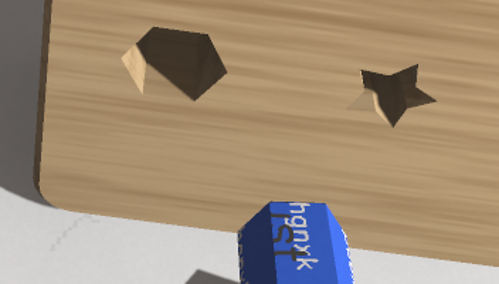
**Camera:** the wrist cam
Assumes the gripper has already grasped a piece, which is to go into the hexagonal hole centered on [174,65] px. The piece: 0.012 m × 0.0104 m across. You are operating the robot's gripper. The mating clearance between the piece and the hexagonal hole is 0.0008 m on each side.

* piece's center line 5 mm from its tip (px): (296, 270)
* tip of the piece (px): (291, 230)
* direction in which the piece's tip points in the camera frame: [0.00, -0.58, 0.81]
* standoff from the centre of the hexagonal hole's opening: 23.0 mm
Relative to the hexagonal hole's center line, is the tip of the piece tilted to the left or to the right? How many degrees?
3° left
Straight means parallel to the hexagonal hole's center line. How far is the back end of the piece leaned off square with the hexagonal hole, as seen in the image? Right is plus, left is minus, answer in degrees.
3°
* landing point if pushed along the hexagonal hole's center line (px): (282, 83)
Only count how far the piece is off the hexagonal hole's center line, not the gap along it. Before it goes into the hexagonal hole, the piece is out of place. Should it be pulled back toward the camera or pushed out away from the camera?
Pulled back
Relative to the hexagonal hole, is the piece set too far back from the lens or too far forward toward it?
Too far back from the lens, 2.9 mm.
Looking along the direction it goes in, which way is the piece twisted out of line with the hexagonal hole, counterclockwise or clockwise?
It's twisted 5° counterclockwise out of line.
